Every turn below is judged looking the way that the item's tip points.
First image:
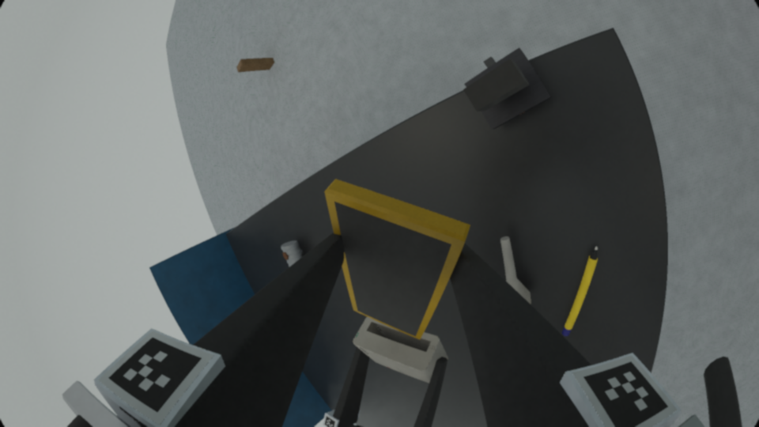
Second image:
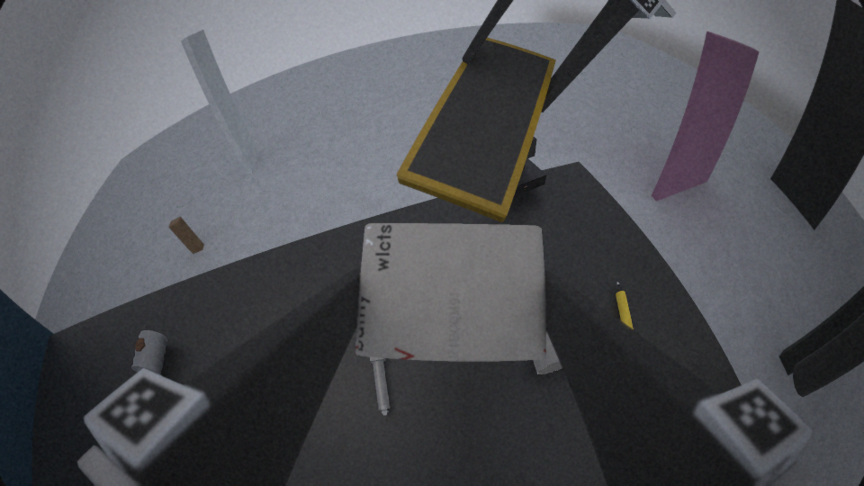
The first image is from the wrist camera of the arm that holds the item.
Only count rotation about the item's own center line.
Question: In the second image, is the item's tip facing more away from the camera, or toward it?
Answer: toward
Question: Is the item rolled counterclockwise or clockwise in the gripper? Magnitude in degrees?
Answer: clockwise, 21.8°
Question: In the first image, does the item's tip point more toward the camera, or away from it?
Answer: away
